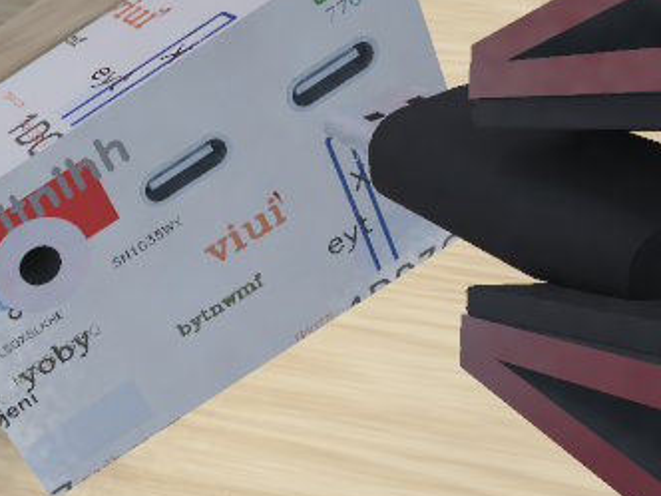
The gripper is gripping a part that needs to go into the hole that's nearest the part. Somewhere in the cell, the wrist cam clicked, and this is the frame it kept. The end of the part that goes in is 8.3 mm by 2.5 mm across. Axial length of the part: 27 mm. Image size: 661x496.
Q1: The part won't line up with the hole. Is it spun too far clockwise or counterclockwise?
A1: It's spun 15° too far clockwise.
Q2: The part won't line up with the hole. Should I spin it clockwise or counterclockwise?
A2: Spin it 15° counterclockwise.
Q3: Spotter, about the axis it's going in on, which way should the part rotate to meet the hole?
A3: Counterclockwise
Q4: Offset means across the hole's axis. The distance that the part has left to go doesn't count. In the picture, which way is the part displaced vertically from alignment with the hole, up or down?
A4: Down
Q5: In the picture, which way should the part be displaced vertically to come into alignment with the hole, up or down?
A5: Up
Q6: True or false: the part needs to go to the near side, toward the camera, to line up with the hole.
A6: False
